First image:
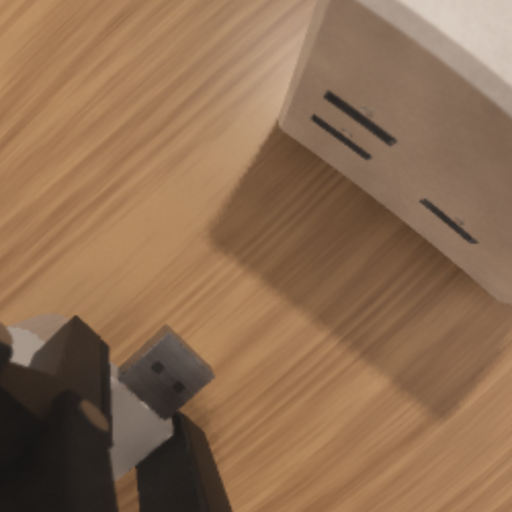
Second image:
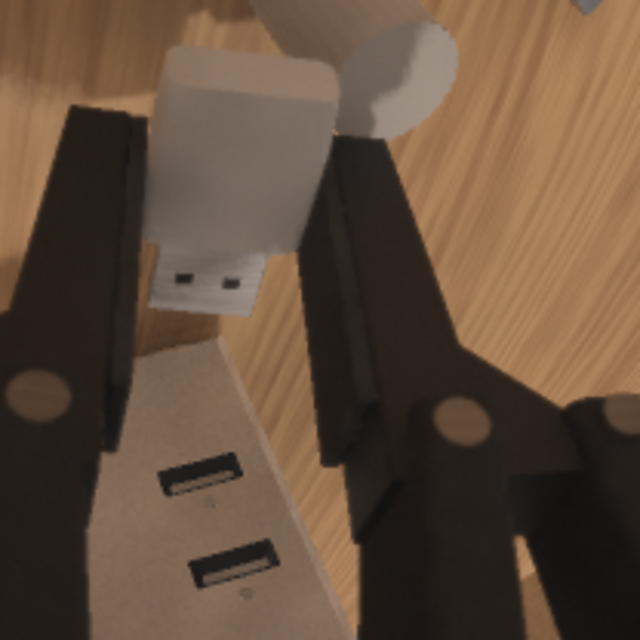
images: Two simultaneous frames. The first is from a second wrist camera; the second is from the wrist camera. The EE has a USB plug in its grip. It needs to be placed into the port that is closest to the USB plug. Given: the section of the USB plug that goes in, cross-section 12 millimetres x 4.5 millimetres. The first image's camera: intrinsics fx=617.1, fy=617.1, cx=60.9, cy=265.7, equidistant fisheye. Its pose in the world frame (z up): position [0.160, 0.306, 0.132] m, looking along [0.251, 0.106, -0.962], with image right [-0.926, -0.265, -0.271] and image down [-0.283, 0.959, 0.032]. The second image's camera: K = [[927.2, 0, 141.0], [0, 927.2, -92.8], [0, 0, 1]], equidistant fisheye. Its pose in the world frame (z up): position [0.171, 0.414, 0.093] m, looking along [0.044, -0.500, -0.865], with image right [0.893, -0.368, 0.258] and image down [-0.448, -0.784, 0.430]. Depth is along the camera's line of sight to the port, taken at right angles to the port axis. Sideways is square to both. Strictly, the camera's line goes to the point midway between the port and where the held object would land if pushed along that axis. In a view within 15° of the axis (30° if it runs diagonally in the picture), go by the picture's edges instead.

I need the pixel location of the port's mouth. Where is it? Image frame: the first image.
(341, 137)
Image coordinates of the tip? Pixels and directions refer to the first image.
(191, 350)
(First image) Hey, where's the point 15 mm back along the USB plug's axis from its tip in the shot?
(128, 406)
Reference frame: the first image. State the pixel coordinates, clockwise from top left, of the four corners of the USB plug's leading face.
(166, 322), (211, 366), (216, 377), (168, 331)
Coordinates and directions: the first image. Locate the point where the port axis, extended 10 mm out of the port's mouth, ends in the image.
(309, 185)
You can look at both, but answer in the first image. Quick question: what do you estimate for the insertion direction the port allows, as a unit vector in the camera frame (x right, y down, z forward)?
[0.56, -0.81, -0.18]
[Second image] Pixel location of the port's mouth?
(200, 474)
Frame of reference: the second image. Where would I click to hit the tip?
(199, 299)
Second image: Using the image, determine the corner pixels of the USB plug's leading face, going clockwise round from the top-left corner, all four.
(148, 280), (249, 290), (250, 318), (147, 308)
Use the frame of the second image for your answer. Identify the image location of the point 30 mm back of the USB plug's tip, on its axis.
(248, 96)
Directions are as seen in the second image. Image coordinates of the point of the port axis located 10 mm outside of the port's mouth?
(200, 443)
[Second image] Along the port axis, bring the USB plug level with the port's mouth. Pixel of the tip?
(199, 474)
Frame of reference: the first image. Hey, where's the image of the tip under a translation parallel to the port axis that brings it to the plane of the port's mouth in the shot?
(341, 138)
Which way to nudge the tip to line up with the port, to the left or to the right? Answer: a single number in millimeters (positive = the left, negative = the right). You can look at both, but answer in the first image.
0.2
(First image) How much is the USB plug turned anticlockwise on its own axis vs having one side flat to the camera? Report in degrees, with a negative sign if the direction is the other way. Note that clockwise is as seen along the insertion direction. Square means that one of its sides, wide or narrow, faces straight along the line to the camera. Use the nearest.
-22.0
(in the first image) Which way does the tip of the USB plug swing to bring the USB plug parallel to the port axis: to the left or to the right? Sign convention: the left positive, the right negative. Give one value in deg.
10.0
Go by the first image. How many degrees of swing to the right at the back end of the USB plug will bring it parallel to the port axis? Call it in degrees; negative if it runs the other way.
10.0
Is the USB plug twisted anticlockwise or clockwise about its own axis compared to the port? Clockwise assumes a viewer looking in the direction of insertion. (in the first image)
clockwise
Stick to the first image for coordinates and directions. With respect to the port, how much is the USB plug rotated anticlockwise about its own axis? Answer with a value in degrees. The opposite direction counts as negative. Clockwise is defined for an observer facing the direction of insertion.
-17.5
